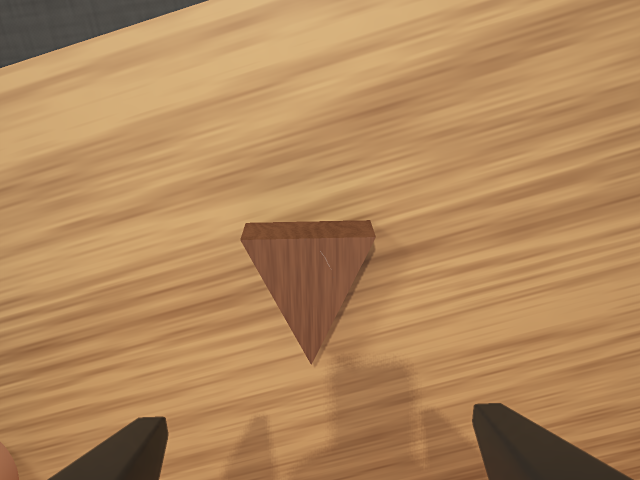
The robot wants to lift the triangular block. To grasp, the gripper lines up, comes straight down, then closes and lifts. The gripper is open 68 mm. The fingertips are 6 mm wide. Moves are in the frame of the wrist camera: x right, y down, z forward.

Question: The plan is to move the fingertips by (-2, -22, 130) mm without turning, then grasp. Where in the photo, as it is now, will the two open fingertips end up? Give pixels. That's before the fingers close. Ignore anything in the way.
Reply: (244, 279) and (388, 274)

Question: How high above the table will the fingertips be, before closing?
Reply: 6 mm

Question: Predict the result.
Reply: It's held firmly, and lifts cleanly.

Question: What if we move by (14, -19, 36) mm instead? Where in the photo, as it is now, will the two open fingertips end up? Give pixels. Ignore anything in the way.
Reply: (252, 315) and (485, 306)

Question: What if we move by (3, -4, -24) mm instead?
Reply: (145, 449) and (531, 433)

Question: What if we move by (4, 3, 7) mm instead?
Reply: (194, 428) and (482, 417)

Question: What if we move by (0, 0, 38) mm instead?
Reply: (205, 379) and (434, 370)

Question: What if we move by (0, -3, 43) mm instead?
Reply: (208, 366) and (431, 357)

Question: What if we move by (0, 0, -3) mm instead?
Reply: (163, 431) and (476, 418)

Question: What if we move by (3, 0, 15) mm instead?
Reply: (197, 404) and (467, 393)

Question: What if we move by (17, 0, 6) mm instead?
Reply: (248, 416) and (538, 404)
